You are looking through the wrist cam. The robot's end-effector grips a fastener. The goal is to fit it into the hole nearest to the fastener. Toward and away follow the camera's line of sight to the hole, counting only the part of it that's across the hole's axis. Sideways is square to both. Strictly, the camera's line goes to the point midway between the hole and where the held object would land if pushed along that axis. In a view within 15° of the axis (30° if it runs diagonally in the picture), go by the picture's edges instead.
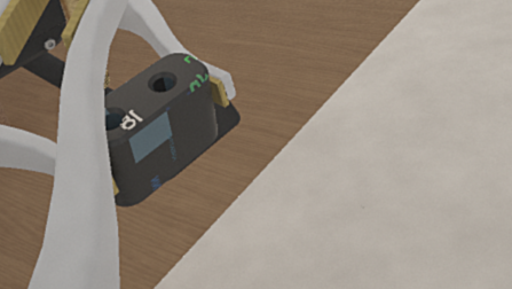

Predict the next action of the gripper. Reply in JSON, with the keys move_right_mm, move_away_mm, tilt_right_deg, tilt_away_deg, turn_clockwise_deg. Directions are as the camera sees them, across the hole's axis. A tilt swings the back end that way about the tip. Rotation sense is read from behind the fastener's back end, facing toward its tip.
{"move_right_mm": 0.0, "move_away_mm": 0.0, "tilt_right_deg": 0, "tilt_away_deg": 0, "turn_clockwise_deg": 0}
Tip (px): [99, 83]
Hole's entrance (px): [110, 118]
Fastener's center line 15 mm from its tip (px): [86, 43]
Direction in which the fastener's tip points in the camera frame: [-0.01, 0.78, 0.63]
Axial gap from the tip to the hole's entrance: 14.7 mm
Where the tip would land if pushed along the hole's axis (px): [110, 118]
